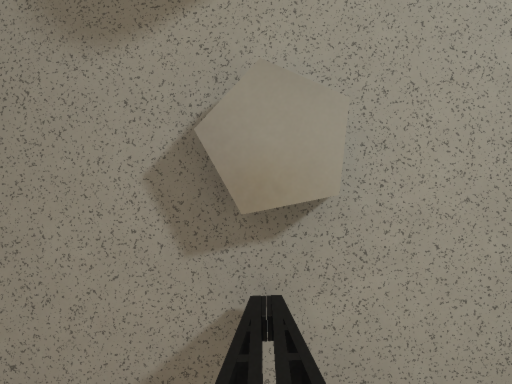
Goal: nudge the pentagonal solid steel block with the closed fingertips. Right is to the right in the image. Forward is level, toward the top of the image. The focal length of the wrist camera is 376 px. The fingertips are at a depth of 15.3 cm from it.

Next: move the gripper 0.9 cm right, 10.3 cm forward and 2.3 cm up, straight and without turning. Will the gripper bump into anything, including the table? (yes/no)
yes

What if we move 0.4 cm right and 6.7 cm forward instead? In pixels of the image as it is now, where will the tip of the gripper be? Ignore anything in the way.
(274, 142)
